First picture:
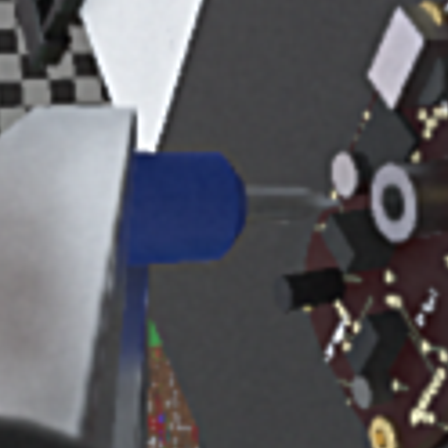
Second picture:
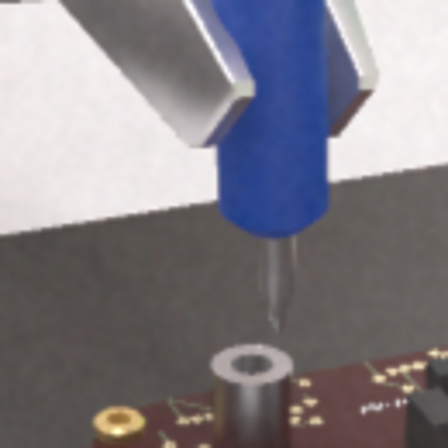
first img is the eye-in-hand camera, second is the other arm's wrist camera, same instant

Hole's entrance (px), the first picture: [393, 202]
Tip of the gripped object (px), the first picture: [339, 202]
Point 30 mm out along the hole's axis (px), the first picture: [120, 240]
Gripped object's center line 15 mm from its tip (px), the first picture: [210, 205]
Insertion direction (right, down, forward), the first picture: [0.82, -0.05, 0.57]
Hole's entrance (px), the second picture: [252, 364]
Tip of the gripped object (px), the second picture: [278, 331]
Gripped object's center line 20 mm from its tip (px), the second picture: [272, 153]
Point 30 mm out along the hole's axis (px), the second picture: [253, 86]
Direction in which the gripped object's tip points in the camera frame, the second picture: [0.02, 0.84, 0.55]
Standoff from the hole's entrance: 4.6 mm
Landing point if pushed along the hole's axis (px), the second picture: [278, 372]
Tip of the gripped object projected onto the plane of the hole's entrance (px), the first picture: [376, 197]
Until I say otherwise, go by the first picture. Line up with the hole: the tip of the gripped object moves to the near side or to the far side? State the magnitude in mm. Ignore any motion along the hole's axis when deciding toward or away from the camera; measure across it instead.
Near side, 3.0 mm
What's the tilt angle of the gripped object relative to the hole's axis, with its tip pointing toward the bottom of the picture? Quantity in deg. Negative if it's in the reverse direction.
5
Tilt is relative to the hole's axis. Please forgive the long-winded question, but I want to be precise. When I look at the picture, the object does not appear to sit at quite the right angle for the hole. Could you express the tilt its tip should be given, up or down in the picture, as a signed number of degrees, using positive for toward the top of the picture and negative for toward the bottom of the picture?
+5°
